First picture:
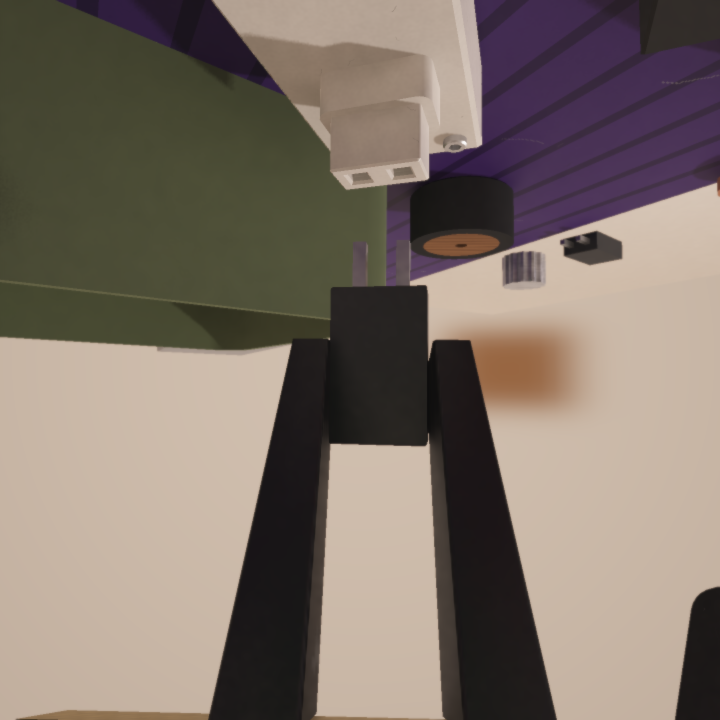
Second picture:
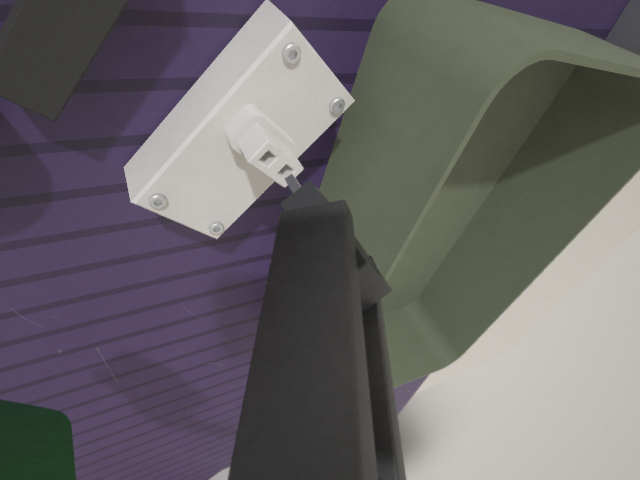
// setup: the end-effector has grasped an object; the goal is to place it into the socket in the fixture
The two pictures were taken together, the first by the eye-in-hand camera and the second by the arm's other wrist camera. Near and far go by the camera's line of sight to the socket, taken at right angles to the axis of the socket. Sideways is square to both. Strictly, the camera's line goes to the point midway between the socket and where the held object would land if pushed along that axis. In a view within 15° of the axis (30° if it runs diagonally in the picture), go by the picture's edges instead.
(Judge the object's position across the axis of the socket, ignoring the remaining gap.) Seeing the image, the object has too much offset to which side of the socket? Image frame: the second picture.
The right
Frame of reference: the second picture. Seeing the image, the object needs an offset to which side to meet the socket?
The left
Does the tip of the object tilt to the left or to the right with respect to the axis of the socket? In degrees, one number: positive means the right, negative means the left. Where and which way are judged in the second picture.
0
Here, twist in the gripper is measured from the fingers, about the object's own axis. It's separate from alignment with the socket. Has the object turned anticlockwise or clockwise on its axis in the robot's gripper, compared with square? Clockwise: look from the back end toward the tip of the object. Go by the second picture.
Anticlockwise
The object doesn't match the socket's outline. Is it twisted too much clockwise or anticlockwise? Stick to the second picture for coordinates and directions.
clockwise
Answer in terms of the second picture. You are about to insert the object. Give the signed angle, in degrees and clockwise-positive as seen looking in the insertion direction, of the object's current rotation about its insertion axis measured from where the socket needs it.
+8°
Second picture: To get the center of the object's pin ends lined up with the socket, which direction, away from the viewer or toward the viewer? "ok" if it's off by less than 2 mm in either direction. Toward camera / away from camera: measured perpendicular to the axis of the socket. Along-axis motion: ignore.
ok
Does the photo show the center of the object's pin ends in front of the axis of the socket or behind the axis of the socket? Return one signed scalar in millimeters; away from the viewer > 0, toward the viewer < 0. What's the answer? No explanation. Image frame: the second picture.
0
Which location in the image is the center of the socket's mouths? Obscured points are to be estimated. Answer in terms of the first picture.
(380, 176)
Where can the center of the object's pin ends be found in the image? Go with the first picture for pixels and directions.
(381, 242)
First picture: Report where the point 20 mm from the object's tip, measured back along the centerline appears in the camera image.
(380, 350)
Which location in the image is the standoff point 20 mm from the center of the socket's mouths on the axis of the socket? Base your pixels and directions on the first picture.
(379, 283)
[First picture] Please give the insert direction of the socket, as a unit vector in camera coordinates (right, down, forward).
[0.01, -1.00, 0.07]
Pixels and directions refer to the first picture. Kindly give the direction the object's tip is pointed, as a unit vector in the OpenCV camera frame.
[0.01, -1.00, 0.07]
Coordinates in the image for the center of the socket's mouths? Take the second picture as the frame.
(277, 166)
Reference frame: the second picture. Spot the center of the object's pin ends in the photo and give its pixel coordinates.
(297, 186)
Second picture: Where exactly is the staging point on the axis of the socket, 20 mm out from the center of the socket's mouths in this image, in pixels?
(304, 210)
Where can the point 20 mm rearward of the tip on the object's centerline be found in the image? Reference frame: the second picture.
(329, 237)
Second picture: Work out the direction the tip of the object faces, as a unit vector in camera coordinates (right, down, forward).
[-0.42, -0.68, 0.60]
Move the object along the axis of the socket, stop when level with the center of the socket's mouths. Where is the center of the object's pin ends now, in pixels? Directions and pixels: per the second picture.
(281, 162)
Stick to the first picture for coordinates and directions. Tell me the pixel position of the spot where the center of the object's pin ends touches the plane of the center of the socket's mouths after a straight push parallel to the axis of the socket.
(382, 180)
